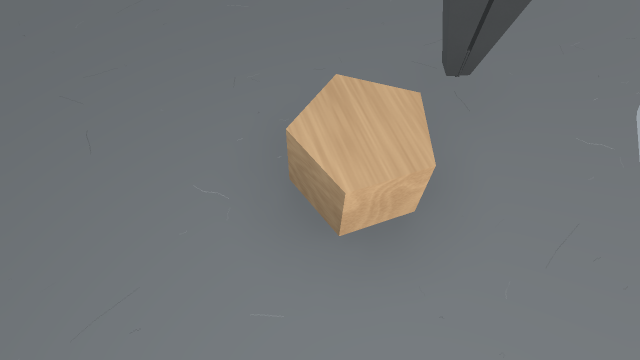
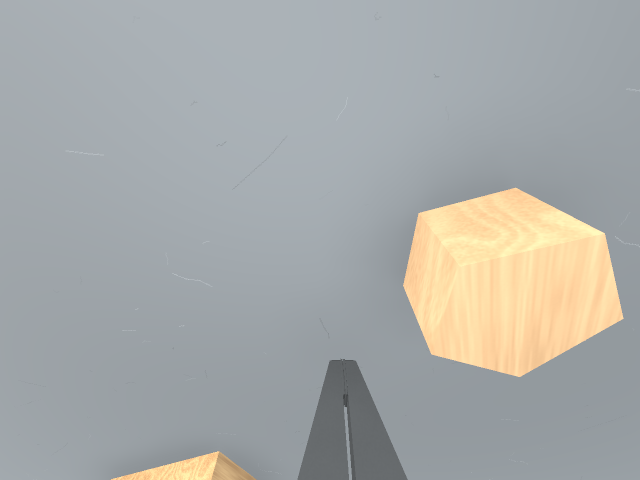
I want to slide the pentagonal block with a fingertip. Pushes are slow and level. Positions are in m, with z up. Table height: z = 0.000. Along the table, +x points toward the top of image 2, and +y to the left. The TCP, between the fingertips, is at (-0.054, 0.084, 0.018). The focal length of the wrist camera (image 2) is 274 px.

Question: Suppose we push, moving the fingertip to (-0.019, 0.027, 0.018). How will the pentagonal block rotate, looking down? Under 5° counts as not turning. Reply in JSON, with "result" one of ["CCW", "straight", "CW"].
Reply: {"result": "CCW"}

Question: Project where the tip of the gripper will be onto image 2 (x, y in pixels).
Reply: (483, 311)

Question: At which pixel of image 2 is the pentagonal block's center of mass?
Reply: (491, 279)
